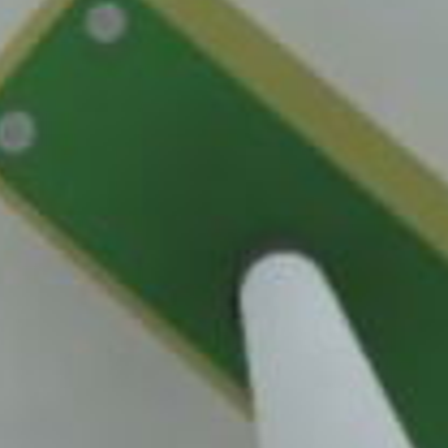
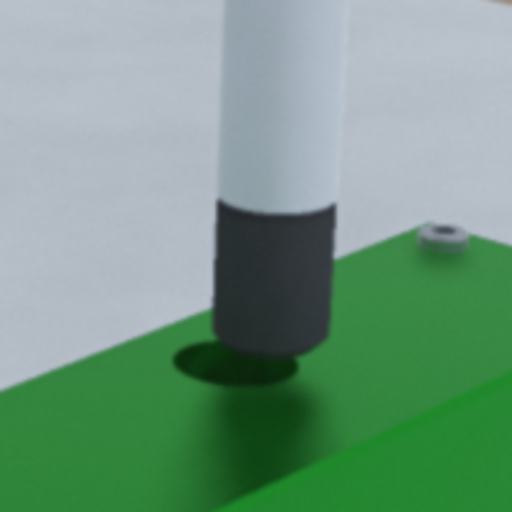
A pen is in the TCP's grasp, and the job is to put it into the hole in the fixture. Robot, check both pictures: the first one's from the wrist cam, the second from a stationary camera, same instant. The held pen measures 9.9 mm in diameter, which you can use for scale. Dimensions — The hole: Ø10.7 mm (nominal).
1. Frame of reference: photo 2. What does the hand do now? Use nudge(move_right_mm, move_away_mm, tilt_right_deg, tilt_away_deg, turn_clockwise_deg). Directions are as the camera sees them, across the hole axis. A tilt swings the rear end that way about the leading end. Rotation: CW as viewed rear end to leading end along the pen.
nudge(-2.7, 0.5, 1, 1, 0)
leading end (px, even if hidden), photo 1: (279, 282)
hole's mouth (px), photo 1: (274, 303)
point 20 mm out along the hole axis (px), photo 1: (279, 329)
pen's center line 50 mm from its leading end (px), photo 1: (305, 364)
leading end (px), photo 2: (269, 341)
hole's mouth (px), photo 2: (235, 362)
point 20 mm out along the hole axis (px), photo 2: (249, 132)
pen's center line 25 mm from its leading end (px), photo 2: (283, 47)
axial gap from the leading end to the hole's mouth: 2 mm
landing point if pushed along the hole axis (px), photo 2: (268, 366)
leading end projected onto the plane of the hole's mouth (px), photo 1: (279, 280)
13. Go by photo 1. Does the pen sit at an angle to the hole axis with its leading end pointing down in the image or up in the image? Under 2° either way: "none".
none
